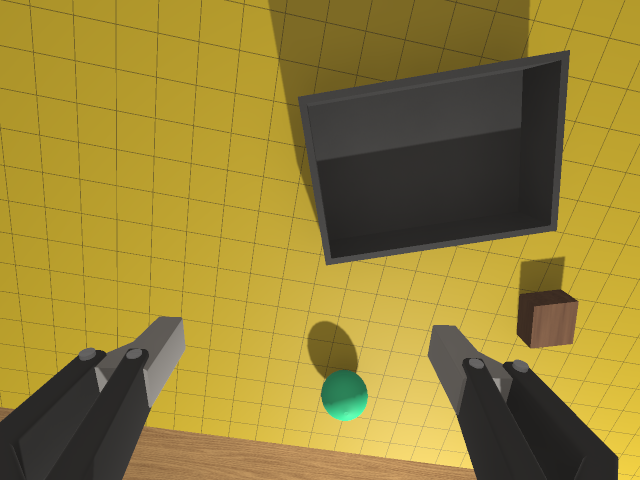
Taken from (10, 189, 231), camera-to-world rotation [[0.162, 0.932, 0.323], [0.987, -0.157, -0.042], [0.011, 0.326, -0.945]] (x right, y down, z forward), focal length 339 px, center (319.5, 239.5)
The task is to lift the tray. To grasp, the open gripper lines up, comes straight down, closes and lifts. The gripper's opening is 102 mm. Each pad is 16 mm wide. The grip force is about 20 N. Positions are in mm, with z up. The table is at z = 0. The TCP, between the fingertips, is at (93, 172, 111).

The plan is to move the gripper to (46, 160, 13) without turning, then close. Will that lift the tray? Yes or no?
Yes
